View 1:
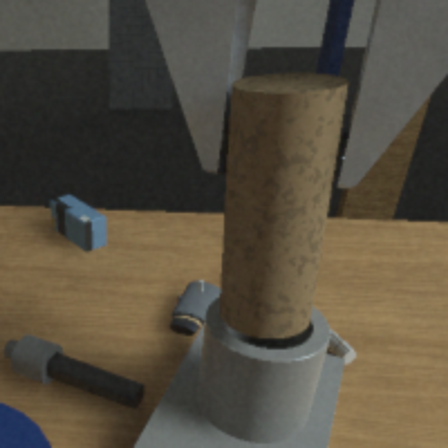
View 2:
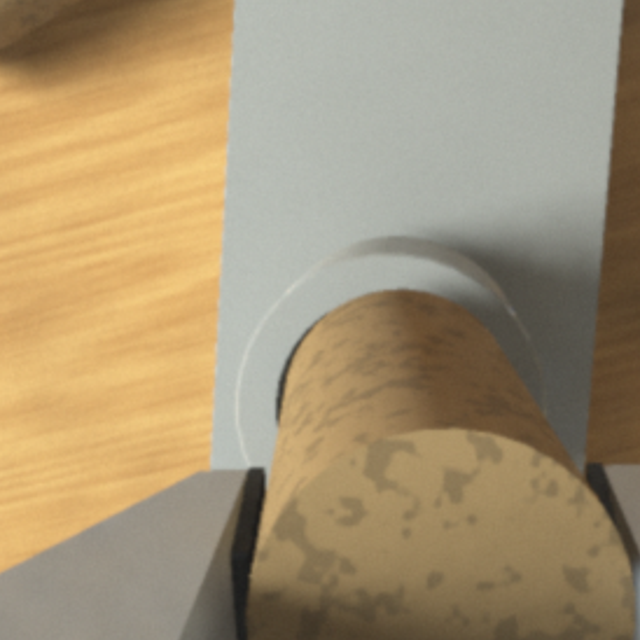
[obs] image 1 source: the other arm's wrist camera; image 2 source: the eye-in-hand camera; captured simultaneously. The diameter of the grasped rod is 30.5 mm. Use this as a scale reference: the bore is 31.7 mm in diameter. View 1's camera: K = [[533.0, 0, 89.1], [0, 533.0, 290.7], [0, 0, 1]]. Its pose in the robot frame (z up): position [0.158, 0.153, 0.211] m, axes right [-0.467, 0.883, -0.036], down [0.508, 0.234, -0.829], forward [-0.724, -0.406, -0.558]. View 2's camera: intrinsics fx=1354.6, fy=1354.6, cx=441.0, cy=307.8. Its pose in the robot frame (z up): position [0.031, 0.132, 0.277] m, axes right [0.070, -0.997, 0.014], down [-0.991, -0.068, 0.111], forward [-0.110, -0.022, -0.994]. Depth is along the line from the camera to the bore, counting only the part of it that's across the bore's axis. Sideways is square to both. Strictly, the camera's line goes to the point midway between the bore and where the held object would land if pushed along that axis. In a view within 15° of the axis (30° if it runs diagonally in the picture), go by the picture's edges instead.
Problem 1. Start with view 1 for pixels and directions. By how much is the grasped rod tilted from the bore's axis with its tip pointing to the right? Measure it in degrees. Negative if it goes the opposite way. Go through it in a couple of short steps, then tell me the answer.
Tip at [263, 313]
50 mm back along its center line: [278, 174]
If it were straight, that would be at [288, 178]
The difference has a component of 10.2 px to the left
At about 3.5 px/mm, that's 10.2 / 3.5 = 2.9 mm
Its rear end leans asin(2.9 / 50) = 3° that way, so its tip points to the right
=> 3
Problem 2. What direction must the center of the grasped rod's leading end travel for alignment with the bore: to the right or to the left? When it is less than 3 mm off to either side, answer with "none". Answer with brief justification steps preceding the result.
Tip at [263, 313], bore at [266, 320]
Gap along the axis ≈ 4.2 mm
Pushed straight in, it lands at [261, 322]
Its miss has a component of 4.0 px to the left
Scale that way ≈ 2.96 px/mm
Offset = 4.0 / 2.96 = 1.4 mm
=> none
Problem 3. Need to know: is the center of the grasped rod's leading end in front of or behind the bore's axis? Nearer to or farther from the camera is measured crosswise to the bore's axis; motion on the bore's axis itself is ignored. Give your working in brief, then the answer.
Tip at [263, 313], bore at [266, 320]
Gap along the axis ≈ 4.2 mm
Pushed straight in, it lands at [261, 322]
Its miss has a component of 2.8 px toward the viewer
Scale that way ≈ 1.65 px/mm
Offset = 2.8 / 1.65 = 1.7 mm
=> in front
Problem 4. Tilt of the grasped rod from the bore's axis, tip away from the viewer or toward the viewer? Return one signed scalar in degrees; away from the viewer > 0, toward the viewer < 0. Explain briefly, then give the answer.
Tip at [263, 313]
50 mm back along its center line: [278, 174]
If it were straight, that would be at [288, 178]
The difference has a component of 2.9 px away from the viewer
At about 1.25 px/mm, that's 2.9 / 1.25 = 2.3 mm
Its rear end leans asin(2.3 / 50) = 3° that way, so its tip points toward the viewer
=> -3
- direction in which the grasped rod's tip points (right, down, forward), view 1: [0.07, 0.86, 0.50]
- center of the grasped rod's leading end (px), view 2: [399, 401]
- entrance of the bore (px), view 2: [391, 408]
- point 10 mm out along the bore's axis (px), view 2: [389, 422]
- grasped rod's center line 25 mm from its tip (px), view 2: [409, 449]
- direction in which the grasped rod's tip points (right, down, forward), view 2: [-0.07, -0.15, 0.99]
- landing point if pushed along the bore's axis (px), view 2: [400, 395]
